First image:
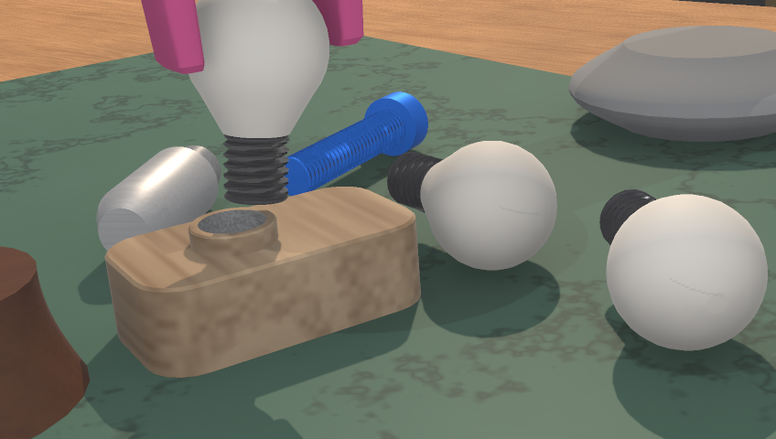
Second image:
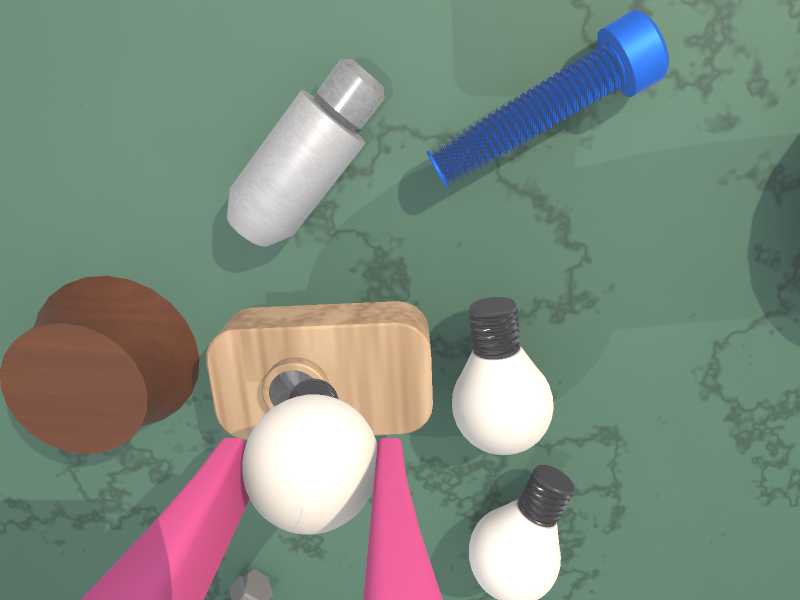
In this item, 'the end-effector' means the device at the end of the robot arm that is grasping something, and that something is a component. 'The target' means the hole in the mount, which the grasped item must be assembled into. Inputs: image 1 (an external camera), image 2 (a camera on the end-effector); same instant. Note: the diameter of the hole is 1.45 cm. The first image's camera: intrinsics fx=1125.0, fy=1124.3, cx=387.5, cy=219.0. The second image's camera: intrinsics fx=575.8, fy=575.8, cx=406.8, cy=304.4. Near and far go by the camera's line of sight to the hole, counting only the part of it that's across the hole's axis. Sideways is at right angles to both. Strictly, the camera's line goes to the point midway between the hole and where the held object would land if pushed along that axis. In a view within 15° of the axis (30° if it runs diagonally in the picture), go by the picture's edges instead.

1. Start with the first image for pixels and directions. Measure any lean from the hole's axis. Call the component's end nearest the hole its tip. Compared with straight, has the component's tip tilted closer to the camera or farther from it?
Closer to the camera.
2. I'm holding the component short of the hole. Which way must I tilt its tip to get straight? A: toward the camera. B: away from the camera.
B
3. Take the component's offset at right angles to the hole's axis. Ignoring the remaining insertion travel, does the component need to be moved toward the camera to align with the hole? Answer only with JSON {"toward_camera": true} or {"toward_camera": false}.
{"toward_camera": true}
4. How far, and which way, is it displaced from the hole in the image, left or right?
5.5 mm right
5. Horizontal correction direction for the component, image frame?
left
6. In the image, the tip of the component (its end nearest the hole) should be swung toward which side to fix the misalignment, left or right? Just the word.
right
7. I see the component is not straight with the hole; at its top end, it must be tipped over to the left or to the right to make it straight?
It must be tipped to the left.
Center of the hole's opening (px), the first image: [232, 221]
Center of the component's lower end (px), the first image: [256, 198]
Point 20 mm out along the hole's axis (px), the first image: [220, 129]
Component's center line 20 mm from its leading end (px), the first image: [256, 104]
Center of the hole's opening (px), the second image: [294, 393]
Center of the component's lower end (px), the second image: [313, 400]
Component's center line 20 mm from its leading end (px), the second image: [312, 436]
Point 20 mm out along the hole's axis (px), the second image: [279, 432]
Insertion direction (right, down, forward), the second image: [0.00, -0.33, 0.94]
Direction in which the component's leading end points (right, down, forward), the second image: [-0.15, -0.28, 0.95]
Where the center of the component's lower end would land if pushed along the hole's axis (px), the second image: [315, 394]
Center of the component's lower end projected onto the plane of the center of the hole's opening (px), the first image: [258, 215]
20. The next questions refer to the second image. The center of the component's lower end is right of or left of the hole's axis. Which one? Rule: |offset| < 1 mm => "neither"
Right
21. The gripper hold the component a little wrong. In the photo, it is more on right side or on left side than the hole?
Right side
